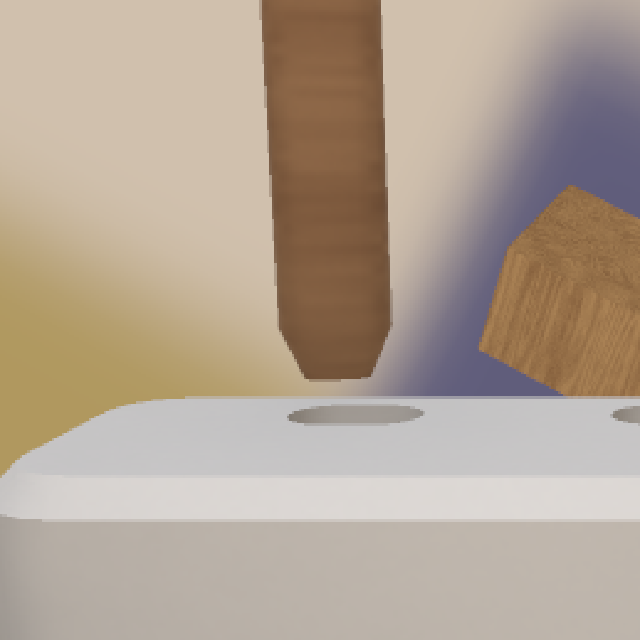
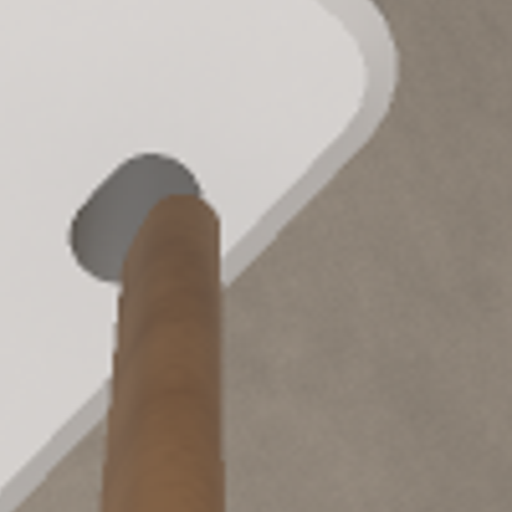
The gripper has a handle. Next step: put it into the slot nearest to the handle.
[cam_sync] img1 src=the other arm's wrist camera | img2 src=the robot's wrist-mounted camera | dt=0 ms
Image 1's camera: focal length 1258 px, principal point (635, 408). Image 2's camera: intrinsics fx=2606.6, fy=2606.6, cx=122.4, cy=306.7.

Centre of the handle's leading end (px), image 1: (338, 376)
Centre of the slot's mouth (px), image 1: (355, 414)
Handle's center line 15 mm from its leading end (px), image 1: (329, 186)
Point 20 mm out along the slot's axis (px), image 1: (343, 158)
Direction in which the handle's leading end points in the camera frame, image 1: [-0.01, 0.98, 0.22]
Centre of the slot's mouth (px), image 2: (135, 219)
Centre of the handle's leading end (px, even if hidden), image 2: (171, 232)
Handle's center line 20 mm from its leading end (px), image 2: (167, 336)
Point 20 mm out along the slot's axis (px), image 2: (128, 318)
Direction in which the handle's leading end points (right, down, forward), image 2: [0.03, -0.35, 0.94]
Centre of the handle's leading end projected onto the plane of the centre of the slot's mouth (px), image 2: (172, 220)
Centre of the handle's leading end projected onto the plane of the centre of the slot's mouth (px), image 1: (340, 409)
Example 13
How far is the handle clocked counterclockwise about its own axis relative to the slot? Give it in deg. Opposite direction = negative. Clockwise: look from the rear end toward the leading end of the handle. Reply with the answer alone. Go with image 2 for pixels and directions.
16
